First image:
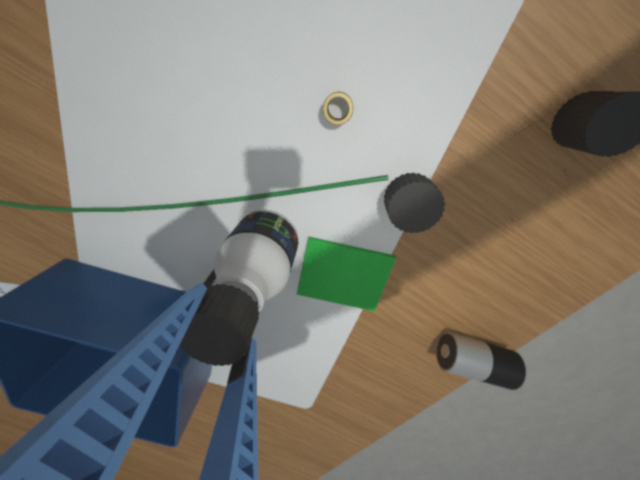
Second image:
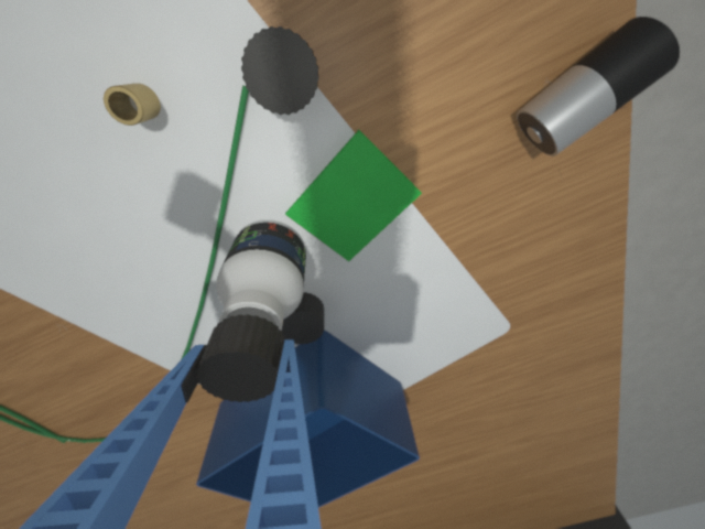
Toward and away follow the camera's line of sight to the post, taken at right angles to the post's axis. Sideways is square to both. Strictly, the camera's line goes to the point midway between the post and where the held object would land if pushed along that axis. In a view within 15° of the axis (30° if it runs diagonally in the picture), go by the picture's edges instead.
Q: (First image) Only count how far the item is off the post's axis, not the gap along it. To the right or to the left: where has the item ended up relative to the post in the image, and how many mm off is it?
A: To the left, 1.3 mm

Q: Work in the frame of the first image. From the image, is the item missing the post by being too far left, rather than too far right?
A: Yes

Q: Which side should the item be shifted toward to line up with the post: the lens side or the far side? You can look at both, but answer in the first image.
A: the lens side

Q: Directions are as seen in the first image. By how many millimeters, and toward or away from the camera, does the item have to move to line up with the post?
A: 2.3 mm toward the camera.
